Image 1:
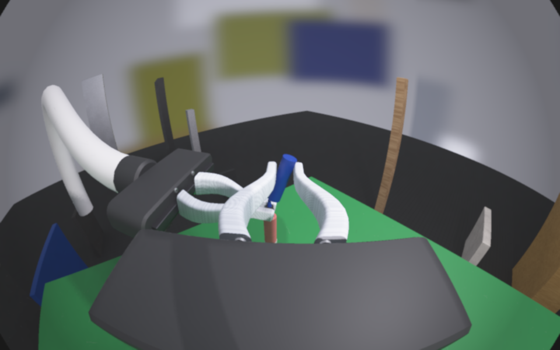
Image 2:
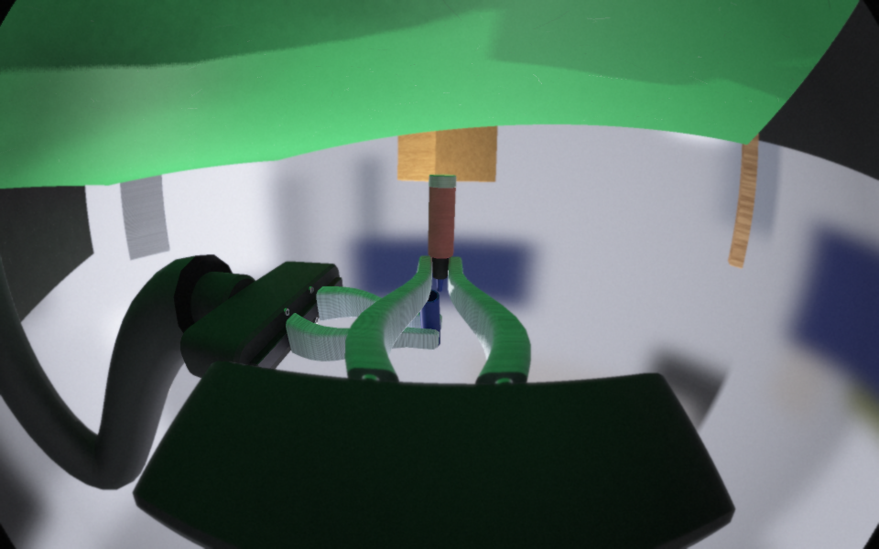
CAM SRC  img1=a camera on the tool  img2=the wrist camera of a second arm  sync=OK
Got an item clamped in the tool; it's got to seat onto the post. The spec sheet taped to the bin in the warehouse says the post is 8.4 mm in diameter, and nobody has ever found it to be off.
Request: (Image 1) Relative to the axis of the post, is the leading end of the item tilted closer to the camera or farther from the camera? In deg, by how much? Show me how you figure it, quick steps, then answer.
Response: Leading end at (273, 198)
30 mm back along its center line: (285, 169)
If it were straight, that would be at (273, 167)
The difference has a component of 0.3 px closer to the camera
At about 0.57 px/mm, that's 0.3 / 0.57 = 0.5 mm
Its tail end leans asin(0.5 / 30) = 1° that way, so its leading end points farther from the camera
So: farther, 1°

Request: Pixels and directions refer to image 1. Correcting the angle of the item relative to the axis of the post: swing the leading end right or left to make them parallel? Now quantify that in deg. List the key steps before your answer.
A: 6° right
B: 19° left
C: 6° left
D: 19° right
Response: Leading end at (273, 198)
30 mm back along its center line: (285, 169)
If it were straight, that would be at (273, 167)
The difference has a component of 12.2 px right
At about 1.27 px/mm, that's 12.2 / 1.27 = 9.6 mm
Its tail end leans asin(9.6 / 30) = 19° that way, so its leading end points left
So: D

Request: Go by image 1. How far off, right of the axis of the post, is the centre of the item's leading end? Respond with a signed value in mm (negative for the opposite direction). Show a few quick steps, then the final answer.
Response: Leading end at (273, 198), post at (269, 199)
Gap along the axis ≈ 5.4 mm
Pushed straight on, it lands at (273, 203)
Its miss has a component of 4.4 px right
Scale that way ≈ 1.13 px/mm
Offset = 4.4 / 1.13 = 3.9 mm
So: +3.9

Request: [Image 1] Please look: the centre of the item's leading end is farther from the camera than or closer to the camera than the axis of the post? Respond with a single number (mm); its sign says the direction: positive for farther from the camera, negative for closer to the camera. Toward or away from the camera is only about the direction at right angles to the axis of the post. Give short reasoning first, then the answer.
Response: Image 1: leading end at (273, 198), post at (269, 199)
Image 2: leading end at (428, 295), post at (439, 290)
Let g be the gap along the axis, d the offset away from image 1's camera, and s the offset to the right in image 1
s ≈ 3.9 mm
In image 1 it looks 0.5 mm out along the axis: 0.81 g + 0.58 d - 0.01 s = 0.5
In image 2 it looks -5.8 mm across the axis (right is positive): 0.98 d + 0.18 s = -5.8
Solving: g = 5.4 mm, d = -6.6 mm
So: -6.6

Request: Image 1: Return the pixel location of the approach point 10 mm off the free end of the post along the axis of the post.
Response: (269, 190)

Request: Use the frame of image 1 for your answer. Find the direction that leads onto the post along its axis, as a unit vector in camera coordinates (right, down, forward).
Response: [-0.01, 0.88, 0.48]

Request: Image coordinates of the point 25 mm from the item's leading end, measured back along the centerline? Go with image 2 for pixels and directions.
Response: (430, 326)

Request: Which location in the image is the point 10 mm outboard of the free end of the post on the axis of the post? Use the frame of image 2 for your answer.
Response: (439, 307)

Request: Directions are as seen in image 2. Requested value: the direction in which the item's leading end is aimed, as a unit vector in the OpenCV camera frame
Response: [-0.02, -0.77, -0.64]

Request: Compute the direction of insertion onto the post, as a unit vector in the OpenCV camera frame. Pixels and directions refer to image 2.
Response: [0.02, -0.93, -0.36]

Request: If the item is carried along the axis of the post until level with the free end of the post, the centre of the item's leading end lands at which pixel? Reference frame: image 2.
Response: (429, 286)

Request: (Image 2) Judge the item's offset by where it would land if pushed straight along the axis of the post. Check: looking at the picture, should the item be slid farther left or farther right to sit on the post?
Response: Farther right

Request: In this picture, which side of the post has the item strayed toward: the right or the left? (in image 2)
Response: It has strayed toward the left.
